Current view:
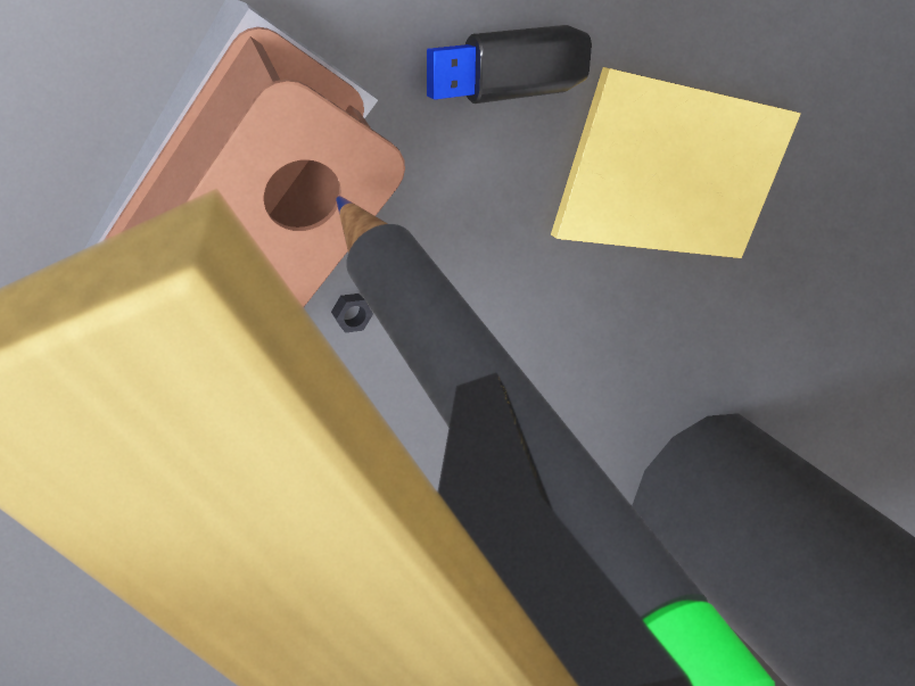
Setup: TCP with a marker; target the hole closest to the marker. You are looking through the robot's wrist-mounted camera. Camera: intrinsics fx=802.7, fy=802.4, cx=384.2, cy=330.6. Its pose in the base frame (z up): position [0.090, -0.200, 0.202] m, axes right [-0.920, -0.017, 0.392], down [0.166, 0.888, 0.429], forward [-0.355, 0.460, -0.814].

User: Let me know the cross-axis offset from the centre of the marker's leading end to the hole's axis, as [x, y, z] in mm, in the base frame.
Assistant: [5.0, 3.4, -1.1]

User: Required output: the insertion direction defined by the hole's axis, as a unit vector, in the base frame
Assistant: [-0.11, -0.16, -0.98]

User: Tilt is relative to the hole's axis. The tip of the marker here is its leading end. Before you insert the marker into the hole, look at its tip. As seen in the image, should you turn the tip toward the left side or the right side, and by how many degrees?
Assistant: The right side, 5 degrees

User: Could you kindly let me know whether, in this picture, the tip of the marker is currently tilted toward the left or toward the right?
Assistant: The tip is tilted toward the left.

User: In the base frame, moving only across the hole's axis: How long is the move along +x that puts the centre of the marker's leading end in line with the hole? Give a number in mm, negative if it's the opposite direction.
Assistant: 5

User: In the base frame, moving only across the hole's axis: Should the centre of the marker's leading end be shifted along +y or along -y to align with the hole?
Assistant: +y

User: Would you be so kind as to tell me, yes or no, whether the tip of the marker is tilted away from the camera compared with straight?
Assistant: No

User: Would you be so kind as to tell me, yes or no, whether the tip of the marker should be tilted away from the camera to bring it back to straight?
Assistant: Yes

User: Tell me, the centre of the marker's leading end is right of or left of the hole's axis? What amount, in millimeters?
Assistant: right, 6 mm

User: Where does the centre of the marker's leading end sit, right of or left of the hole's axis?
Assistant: right

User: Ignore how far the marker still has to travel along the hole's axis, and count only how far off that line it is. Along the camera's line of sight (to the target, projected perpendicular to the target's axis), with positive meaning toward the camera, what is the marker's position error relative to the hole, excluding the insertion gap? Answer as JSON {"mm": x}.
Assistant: {"mm": 1}

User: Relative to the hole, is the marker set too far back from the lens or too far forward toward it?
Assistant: Too far forward toward the lens, 1 mm.

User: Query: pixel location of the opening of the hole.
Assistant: (302, 196)

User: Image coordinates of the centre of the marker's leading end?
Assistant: (339, 198)

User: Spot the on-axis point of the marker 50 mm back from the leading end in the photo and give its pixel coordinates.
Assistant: (461, 366)

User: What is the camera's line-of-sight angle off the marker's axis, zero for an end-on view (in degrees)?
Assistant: 35°

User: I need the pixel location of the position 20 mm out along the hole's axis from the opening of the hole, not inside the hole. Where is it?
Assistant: (325, 248)

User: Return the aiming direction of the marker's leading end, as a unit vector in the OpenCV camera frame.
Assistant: [-0.39, -0.59, 0.71]

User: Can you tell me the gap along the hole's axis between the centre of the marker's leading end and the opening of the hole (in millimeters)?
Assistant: 9 mm

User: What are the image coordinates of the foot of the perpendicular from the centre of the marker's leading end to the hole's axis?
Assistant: (312, 217)

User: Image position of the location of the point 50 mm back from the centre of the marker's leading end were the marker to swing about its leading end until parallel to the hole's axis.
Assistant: (424, 364)

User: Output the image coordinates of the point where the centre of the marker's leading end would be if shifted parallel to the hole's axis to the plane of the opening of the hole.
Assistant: (328, 178)
